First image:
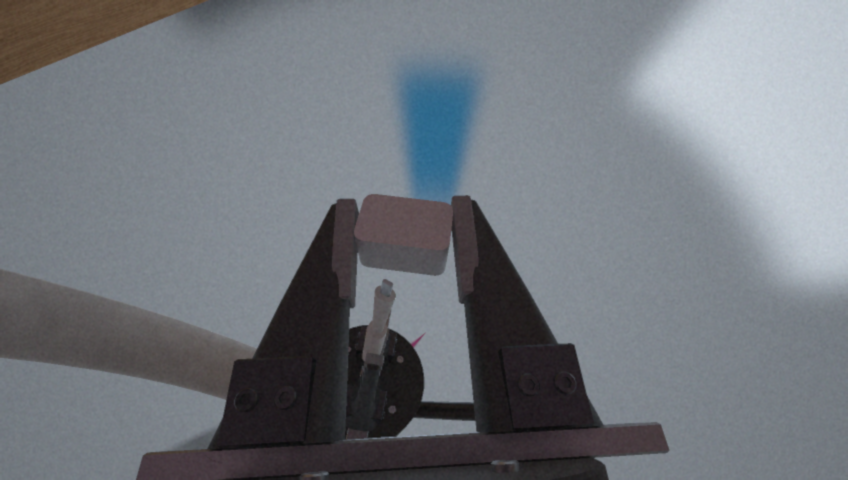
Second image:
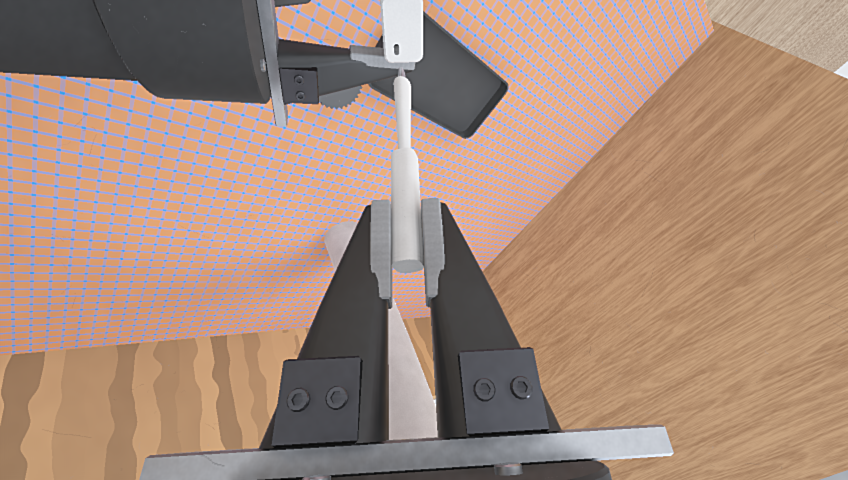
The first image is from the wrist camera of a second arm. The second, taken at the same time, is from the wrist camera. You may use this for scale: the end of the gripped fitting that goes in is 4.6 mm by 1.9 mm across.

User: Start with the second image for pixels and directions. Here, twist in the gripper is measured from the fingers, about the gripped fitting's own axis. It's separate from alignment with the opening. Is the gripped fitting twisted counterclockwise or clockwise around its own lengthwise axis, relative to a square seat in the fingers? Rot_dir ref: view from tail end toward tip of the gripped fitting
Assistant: counterclockwise
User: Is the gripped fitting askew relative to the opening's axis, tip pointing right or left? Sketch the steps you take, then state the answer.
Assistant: Tip at (401, 71)
50 mm back along its center line: (404, 160)
If it were straight, that would be at (408, 144)
The difference has a component of 5.2 px left
At about 2.86 px/mm, that's 5.2 / 2.86 = 1.8 mm
Its tail end leans asin(1.8 / 50) = 2° that way, so its tip points right
=> right
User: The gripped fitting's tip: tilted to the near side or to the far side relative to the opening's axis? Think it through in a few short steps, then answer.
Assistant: Tip at (401, 71)
50 mm back along its center line: (404, 160)
If it were straight, that would be at (408, 144)
The difference has a component of 17.0 px to the far side
At about 2.28 px/mm, that's 17.0 / 2.28 = 7.5 mm
Its tail end leans asin(7.5 / 50) = 9° that way, so its tip points to the near side
=> near side
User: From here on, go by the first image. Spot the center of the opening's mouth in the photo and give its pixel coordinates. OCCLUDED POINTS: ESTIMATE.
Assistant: (381, 254)
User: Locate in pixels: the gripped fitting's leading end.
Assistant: (387, 282)
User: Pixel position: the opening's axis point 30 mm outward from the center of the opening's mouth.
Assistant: (385, 294)
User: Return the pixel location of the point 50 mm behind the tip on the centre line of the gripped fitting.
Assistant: (377, 330)
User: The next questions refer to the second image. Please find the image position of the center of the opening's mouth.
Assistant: (396, 49)
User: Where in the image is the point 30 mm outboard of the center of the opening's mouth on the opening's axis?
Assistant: (399, 83)
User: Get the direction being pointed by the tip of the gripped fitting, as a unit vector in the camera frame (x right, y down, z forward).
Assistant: [-0.05, -0.87, 0.49]
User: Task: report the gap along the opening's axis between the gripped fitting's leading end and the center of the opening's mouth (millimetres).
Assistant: 22.2 mm
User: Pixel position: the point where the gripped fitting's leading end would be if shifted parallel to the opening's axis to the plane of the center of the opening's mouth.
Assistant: (399, 47)
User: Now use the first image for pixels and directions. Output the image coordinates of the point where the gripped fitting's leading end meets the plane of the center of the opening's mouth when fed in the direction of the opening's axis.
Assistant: (384, 251)
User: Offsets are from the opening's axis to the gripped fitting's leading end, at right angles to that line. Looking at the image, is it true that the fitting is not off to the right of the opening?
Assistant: No
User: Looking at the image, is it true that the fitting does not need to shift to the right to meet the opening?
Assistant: Yes
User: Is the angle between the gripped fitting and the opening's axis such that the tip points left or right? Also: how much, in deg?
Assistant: right, 9 degrees
